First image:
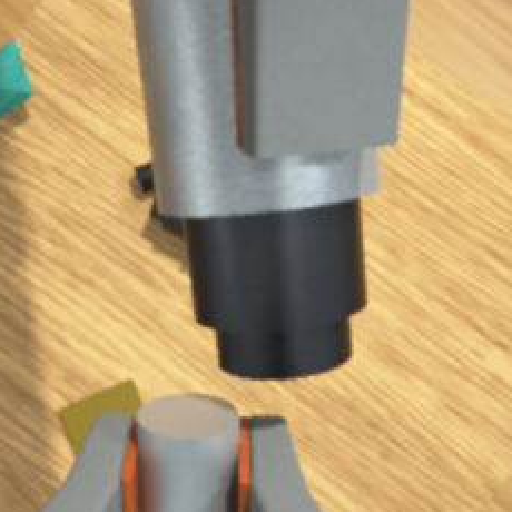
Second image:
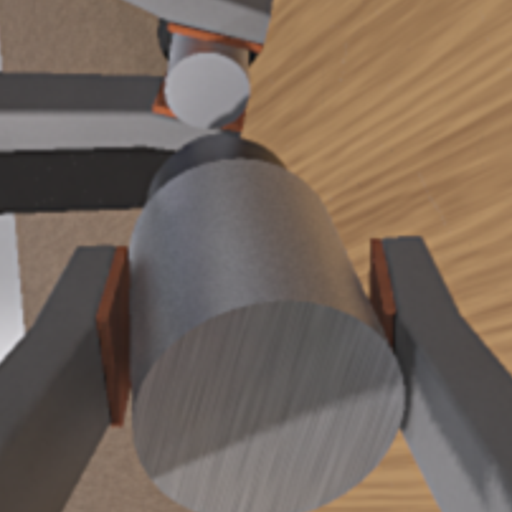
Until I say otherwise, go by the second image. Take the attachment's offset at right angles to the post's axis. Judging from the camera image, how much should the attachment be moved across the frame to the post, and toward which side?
3 mm toward the left
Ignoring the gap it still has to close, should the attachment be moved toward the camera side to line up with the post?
Yes
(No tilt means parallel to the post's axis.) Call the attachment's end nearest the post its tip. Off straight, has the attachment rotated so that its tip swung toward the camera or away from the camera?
Away from the camera
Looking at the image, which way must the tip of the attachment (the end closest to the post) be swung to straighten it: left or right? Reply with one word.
right
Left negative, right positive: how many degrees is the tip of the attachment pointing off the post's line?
-6°
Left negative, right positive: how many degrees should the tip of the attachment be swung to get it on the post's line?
6°
